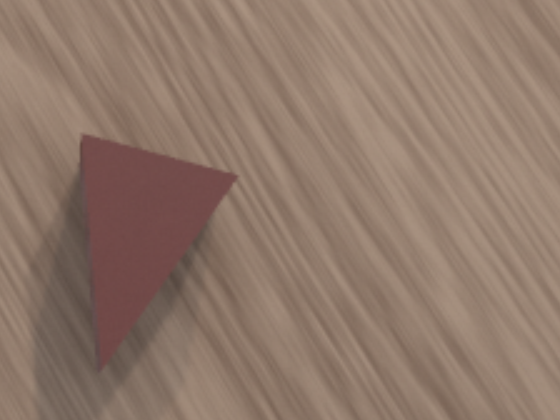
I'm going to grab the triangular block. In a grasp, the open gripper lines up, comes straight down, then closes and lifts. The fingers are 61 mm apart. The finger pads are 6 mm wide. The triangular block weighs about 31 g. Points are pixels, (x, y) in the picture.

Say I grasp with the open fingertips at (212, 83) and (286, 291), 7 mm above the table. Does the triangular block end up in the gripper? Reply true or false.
false
